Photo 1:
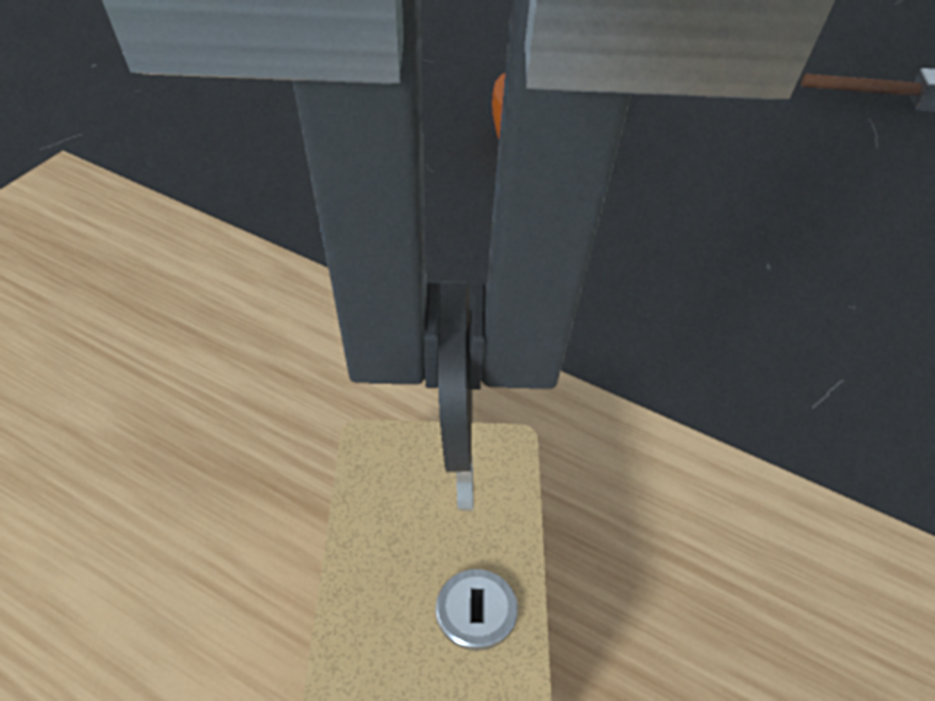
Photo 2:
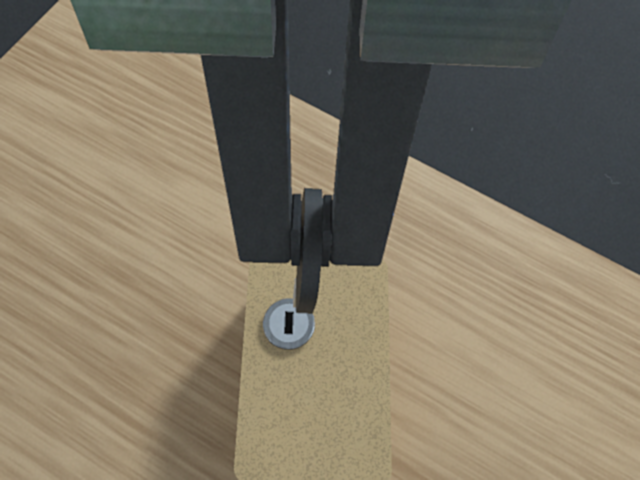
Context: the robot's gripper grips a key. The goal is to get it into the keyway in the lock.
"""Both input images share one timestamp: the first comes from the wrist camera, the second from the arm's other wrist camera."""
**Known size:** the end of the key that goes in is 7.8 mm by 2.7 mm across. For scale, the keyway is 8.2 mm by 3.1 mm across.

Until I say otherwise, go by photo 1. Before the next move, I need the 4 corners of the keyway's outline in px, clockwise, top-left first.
(470, 588), (484, 588), (484, 623), (469, 623)

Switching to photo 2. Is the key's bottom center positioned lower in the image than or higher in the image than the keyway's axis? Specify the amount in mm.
lower, 1.7 mm

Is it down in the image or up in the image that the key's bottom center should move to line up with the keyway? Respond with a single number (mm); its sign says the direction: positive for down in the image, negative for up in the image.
-1.7

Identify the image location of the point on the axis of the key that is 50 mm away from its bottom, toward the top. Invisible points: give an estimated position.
(313, 230)

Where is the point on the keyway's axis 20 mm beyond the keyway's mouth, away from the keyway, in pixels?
(287, 308)

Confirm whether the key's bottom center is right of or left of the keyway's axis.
right

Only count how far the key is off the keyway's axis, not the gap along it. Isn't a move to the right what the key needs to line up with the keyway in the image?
No

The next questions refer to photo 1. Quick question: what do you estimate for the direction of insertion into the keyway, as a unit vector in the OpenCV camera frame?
[-0.04, 0.66, 0.75]

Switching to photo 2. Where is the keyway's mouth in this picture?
(288, 322)

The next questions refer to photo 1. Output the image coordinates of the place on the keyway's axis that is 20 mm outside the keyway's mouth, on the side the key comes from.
(481, 563)

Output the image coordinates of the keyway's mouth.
(477, 605)

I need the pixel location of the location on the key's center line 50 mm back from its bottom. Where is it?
(452, 319)

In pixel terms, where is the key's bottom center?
(466, 505)

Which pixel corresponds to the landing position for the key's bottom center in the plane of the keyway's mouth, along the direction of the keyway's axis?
(460, 598)

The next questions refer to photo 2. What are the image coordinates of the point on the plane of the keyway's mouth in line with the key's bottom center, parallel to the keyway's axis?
(298, 327)

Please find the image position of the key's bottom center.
(297, 297)

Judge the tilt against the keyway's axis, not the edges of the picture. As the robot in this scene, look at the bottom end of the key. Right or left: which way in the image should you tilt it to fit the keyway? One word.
right

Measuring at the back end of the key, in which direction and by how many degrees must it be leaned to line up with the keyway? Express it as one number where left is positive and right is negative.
+4°

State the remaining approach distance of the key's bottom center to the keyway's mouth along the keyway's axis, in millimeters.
39.6 mm
